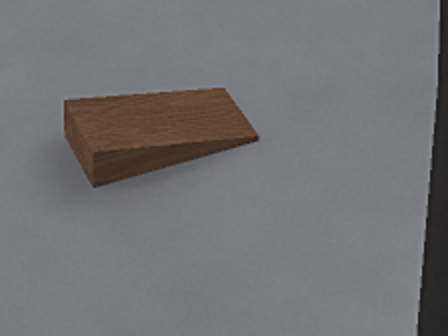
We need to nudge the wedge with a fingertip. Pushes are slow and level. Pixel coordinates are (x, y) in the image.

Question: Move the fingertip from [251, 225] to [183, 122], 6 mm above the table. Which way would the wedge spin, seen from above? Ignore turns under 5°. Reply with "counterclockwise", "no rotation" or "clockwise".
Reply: counterclockwise
